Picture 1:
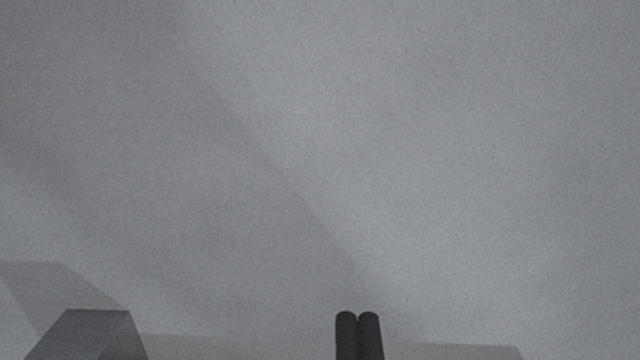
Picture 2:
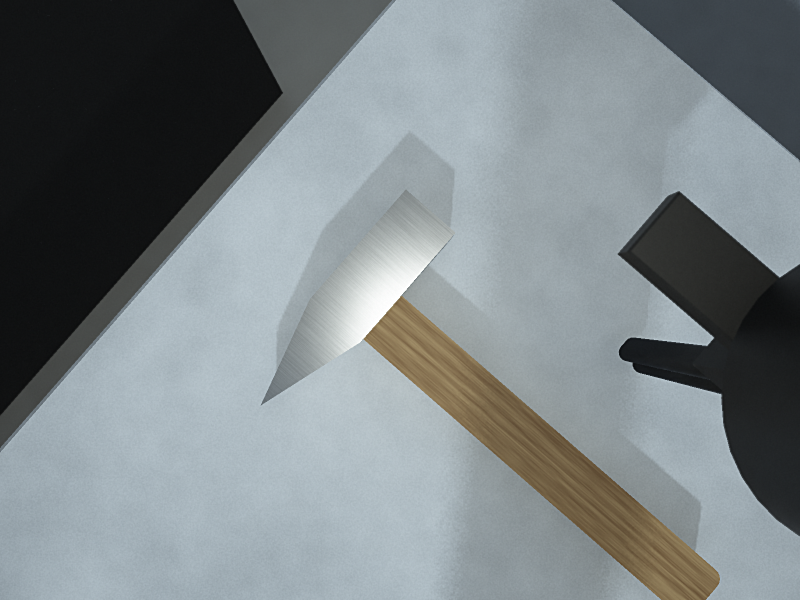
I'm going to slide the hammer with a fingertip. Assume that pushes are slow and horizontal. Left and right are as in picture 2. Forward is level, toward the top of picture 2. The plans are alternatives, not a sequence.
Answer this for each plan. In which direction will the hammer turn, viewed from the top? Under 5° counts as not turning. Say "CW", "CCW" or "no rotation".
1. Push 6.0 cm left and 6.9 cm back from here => CW
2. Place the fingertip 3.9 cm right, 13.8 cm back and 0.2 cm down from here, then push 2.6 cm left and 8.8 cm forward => CCW
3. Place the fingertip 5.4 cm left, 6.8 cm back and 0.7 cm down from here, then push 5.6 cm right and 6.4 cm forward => CCW
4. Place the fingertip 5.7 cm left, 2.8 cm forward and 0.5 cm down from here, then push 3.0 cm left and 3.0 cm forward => CCW
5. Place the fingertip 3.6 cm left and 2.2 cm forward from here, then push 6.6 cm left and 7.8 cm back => CW
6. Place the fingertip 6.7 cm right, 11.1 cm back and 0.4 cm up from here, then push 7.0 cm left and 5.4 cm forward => no rotation
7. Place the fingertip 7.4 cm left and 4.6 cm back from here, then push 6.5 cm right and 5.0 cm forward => CCW
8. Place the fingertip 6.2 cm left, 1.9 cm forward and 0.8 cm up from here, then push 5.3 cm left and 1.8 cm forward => CCW
